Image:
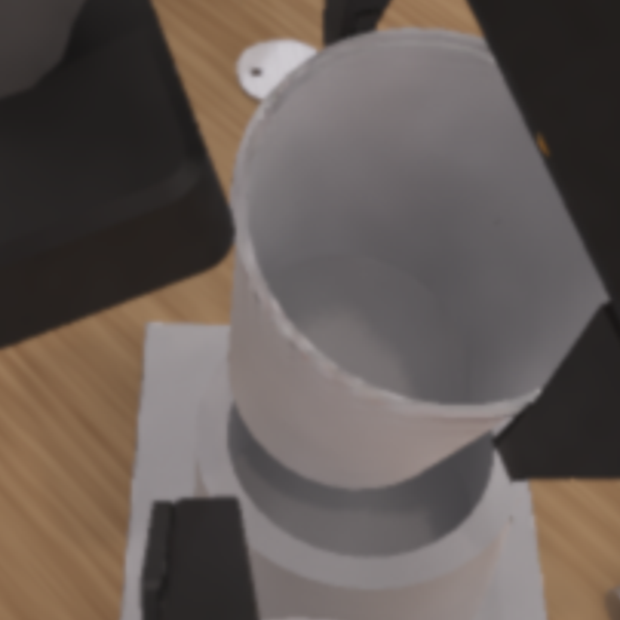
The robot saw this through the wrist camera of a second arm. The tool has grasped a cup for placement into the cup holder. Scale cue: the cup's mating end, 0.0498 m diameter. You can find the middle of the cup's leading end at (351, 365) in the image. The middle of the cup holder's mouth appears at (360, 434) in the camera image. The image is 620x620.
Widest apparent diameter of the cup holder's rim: 269 px
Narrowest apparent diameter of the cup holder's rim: 227 px
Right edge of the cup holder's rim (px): (494, 458)
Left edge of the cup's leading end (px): (230, 338)
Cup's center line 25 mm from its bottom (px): (378, 320)
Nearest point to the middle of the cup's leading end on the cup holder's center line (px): (364, 414)
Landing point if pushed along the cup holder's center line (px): (347, 386)
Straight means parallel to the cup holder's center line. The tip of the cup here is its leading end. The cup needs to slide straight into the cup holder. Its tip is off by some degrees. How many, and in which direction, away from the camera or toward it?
14 degrees, away from the camera.
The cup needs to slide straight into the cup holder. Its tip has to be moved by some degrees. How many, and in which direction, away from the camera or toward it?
14 degrees, toward the camera.
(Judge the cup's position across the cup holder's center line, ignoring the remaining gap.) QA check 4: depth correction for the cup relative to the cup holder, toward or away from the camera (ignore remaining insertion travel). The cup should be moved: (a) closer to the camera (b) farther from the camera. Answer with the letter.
a
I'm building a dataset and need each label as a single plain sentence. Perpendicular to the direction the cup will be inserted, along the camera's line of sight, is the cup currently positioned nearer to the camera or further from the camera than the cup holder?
It is positioned further from the camera.
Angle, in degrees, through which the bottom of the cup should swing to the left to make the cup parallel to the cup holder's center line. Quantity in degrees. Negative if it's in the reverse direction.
-9
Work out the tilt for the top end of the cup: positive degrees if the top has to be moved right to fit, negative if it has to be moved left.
-9°
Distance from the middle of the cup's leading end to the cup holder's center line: 11.6 mm
